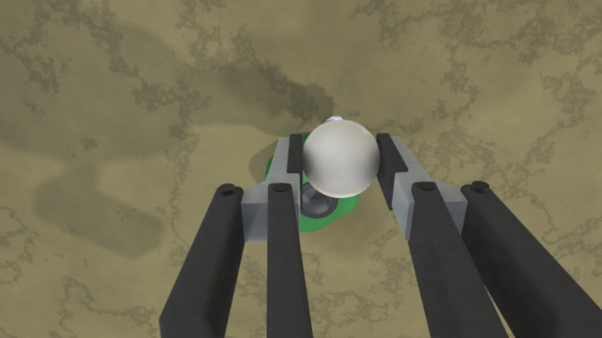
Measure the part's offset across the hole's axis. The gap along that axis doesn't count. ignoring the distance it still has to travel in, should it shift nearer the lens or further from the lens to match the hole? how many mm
further from the lens, 37.5 mm
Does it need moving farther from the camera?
Yes.
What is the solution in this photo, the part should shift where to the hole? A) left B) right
A
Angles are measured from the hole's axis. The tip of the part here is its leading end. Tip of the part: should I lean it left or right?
Left.
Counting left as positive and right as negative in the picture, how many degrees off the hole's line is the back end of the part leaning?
2°
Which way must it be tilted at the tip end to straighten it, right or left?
left
